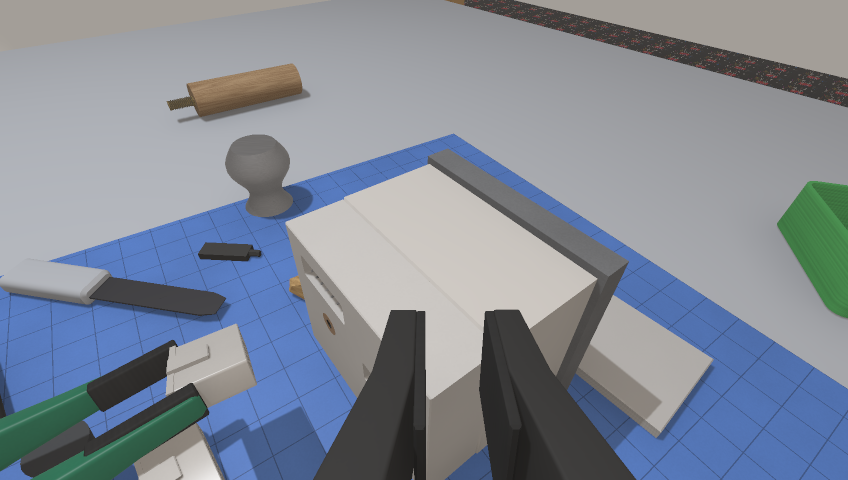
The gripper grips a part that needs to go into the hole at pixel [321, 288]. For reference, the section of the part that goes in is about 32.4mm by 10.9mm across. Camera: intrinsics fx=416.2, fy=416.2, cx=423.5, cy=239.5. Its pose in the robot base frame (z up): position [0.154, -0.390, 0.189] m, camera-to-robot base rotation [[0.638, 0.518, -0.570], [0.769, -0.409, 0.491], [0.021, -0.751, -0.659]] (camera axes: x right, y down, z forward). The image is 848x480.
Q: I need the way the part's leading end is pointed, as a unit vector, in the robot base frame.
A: [0.14, 0.99, 0.00]
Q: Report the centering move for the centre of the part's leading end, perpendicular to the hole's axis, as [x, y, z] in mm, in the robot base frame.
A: [0.9, 0.0, 13.8]
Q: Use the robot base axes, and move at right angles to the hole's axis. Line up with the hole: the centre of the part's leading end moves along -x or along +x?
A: +x
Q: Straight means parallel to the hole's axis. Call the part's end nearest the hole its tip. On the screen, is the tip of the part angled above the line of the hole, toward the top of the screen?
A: No
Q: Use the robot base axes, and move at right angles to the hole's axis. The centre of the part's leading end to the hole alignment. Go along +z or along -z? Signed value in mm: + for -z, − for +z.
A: -13.8
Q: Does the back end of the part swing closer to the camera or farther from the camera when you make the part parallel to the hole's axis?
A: closer
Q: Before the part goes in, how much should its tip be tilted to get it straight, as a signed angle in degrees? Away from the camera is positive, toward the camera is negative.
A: +4°
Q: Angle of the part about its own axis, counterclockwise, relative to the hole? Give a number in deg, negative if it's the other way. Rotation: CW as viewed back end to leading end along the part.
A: 25
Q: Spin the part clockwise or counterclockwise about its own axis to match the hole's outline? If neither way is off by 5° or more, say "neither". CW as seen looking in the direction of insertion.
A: clockwise
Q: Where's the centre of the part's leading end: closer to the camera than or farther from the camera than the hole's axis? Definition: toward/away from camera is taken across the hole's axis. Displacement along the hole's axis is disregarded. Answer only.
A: farther
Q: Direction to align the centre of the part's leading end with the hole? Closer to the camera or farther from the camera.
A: closer
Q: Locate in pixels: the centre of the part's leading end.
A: (246,351)
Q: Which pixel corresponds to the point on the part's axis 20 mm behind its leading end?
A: (187,377)
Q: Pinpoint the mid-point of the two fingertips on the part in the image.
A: (189,372)
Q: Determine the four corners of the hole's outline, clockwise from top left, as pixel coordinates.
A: (300,253), (341,305), (345,326), (304,273)
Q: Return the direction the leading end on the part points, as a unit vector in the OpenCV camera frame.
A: [0.85, -0.33, 0.41]
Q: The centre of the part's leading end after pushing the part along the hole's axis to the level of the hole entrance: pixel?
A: (325,310)
